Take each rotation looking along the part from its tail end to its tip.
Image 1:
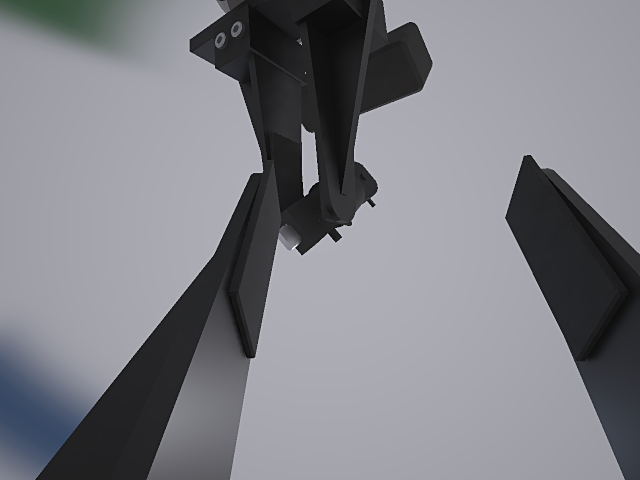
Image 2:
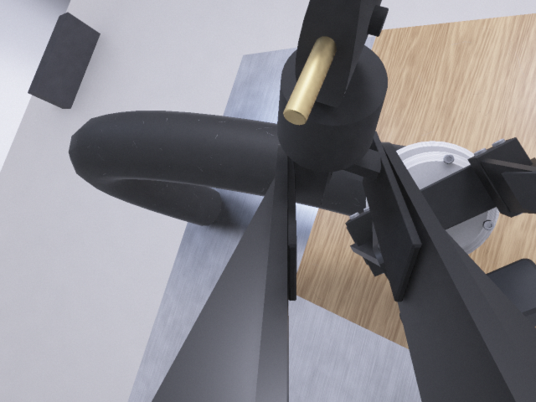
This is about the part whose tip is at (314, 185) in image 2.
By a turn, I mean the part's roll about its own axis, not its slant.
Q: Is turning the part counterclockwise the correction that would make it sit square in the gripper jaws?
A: Yes
